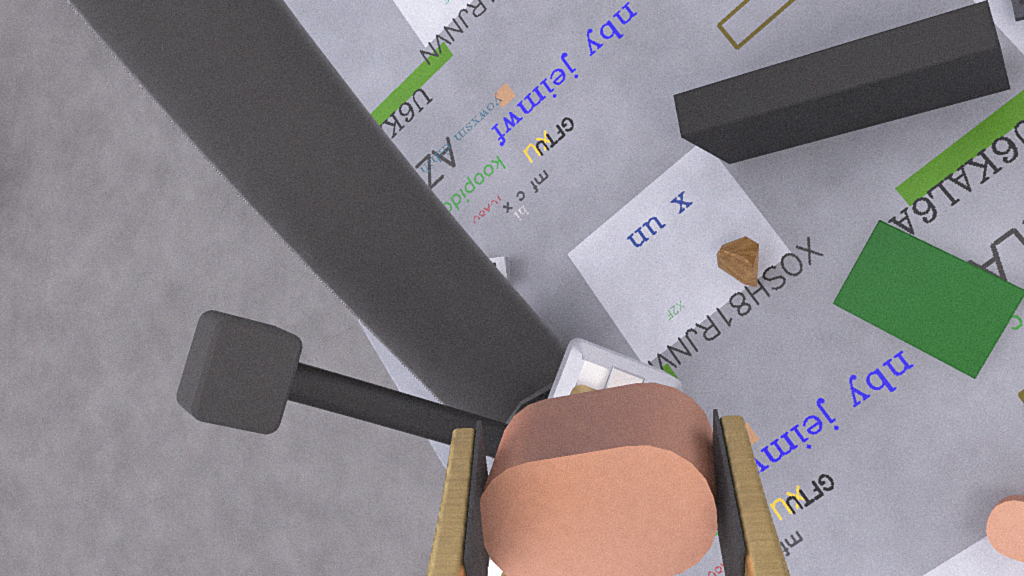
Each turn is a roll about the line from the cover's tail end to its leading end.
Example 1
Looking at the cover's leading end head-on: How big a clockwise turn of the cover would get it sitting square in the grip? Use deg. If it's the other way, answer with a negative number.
-11
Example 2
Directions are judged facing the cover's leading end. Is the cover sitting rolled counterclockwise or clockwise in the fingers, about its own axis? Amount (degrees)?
Clockwise, 11°
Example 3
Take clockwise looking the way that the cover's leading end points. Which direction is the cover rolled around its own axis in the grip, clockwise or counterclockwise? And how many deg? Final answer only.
Counterclockwise, 11°
